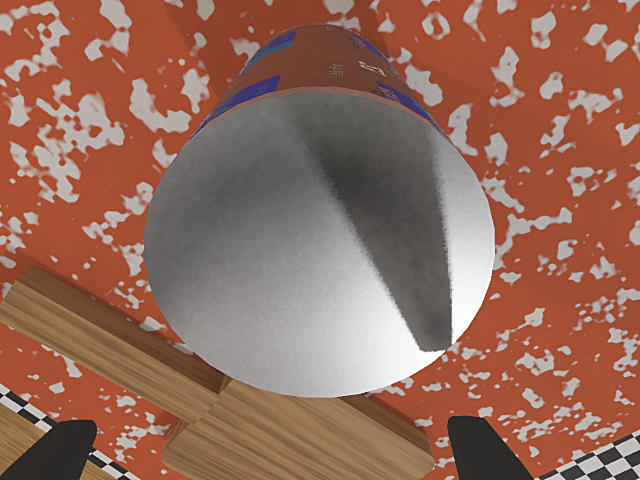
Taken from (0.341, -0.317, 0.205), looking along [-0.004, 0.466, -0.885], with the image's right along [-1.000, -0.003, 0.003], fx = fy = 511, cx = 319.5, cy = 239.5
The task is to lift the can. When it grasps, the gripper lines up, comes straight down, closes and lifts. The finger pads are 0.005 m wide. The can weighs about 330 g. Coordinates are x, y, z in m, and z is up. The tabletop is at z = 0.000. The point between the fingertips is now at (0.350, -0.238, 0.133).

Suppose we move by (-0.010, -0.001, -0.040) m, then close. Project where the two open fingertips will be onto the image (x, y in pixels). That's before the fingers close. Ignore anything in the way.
(190, 303) and (450, 301)

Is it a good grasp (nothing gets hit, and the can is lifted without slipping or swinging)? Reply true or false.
false

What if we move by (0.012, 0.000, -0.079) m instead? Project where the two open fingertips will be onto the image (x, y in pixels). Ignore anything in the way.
(150, 239) and (356, 237)

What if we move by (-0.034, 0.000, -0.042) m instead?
(282, 305) and (538, 303)

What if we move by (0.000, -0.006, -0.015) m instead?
(117, 354) and (435, 351)
